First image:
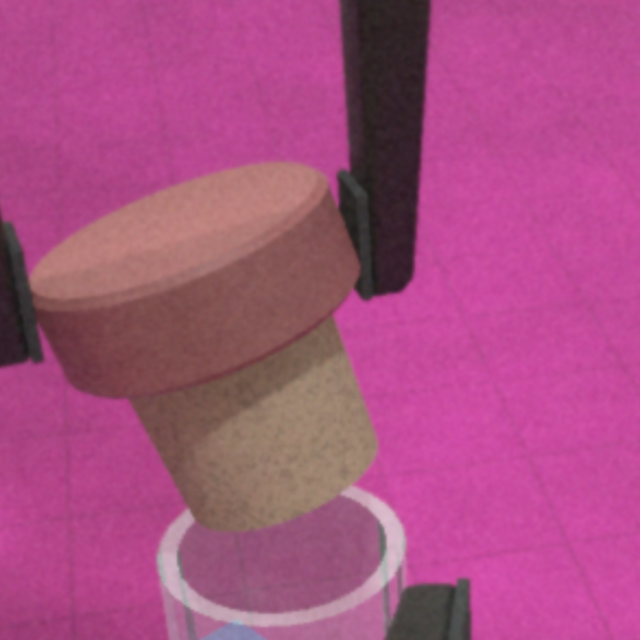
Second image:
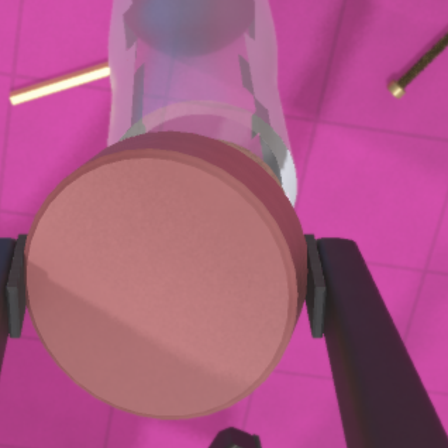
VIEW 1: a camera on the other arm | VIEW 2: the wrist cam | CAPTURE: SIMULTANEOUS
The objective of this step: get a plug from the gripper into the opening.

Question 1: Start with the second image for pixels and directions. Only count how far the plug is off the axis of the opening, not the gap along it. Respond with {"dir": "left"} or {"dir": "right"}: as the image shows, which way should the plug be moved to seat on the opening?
{"dir": "left"}

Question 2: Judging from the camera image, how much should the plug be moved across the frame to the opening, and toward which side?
1.4 mm toward the left

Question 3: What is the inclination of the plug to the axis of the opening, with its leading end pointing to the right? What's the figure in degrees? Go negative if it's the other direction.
13

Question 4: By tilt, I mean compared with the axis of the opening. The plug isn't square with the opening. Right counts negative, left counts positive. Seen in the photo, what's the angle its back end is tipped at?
13°

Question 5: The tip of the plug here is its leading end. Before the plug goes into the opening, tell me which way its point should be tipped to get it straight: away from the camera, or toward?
Toward

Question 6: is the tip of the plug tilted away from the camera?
yes
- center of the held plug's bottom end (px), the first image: (284, 474)
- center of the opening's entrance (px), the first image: (282, 546)
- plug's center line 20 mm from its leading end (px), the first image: (222, 334)
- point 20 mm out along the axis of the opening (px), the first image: (269, 415)
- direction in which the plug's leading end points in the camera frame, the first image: [0.28, 0.82, 0.49]
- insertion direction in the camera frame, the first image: [-0.03, 0.81, 0.58]
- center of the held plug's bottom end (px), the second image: (210, 216)
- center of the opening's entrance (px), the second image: (200, 189)
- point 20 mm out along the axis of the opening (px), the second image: (203, 251)
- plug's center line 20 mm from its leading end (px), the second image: (179, 256)
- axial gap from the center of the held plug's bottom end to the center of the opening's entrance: 10.5 mm
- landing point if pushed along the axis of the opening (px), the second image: (208, 185)
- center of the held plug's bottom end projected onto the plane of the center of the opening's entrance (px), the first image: (291, 541)

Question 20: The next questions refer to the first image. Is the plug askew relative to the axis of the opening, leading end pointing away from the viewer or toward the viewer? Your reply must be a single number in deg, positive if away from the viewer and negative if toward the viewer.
-8

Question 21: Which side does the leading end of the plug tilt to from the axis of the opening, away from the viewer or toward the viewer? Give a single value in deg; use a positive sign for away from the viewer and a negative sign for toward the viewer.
-8
